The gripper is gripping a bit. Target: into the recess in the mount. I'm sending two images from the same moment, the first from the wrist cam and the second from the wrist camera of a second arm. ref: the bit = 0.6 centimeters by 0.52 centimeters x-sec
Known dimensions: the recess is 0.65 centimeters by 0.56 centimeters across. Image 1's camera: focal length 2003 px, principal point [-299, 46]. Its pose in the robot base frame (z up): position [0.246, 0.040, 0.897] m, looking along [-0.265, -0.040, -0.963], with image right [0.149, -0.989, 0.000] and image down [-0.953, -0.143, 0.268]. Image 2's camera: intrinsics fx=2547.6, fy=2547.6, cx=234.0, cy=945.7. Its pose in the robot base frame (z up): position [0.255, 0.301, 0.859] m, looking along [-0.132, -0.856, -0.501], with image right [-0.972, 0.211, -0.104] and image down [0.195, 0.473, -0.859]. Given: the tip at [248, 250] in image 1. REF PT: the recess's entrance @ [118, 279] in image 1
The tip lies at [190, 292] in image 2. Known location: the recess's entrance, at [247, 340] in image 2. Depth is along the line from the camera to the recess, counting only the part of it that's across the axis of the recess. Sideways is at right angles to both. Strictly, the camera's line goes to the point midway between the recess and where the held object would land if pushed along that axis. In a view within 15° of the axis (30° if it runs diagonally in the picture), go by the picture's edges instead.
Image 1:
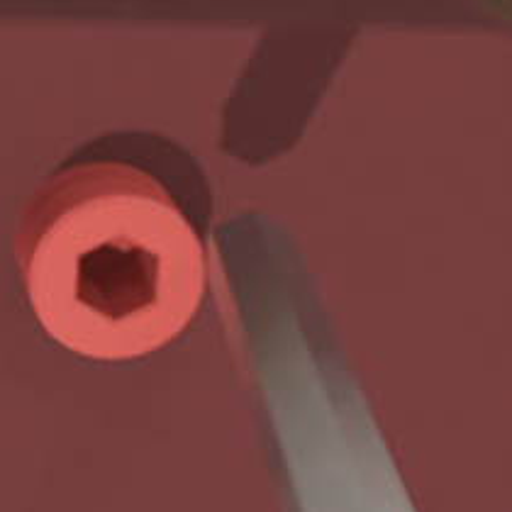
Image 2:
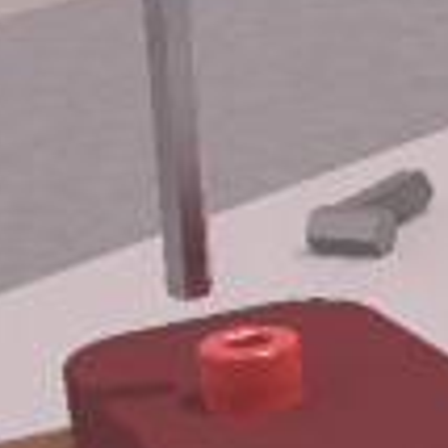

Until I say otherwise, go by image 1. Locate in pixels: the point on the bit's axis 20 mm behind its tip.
[295, 377]

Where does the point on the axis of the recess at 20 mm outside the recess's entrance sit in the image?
[185, 407]

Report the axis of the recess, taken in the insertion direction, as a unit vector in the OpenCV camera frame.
[0.00, -0.27, 0.96]

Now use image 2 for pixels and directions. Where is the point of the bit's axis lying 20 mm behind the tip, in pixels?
[178, 130]

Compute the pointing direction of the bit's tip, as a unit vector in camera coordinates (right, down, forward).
[0.06, 0.80, 0.60]

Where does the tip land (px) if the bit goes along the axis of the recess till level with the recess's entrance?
[194, 332]

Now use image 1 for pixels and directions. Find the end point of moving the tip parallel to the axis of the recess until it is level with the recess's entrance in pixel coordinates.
[229, 223]

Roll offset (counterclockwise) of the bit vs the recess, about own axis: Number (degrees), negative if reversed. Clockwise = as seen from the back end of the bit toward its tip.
1

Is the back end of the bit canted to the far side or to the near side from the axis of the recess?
near side

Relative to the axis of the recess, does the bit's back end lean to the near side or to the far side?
near side

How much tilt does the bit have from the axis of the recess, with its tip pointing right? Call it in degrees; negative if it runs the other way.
6
